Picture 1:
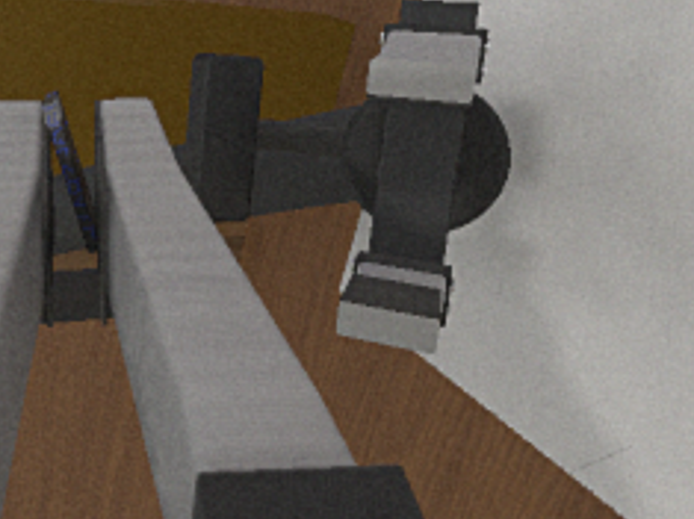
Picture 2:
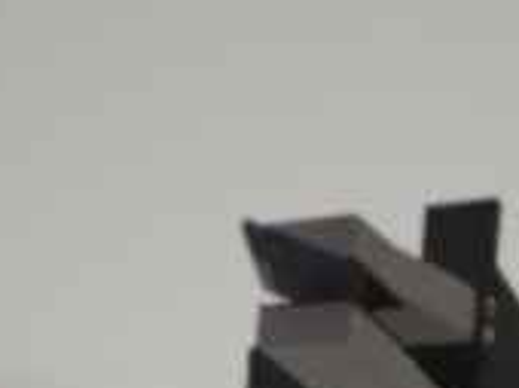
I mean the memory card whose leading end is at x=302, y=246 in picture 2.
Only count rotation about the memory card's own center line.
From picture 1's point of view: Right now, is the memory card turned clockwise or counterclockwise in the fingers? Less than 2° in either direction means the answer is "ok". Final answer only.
Counterclockwise

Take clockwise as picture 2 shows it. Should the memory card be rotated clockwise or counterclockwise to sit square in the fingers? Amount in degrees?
Counterclockwise, 16°
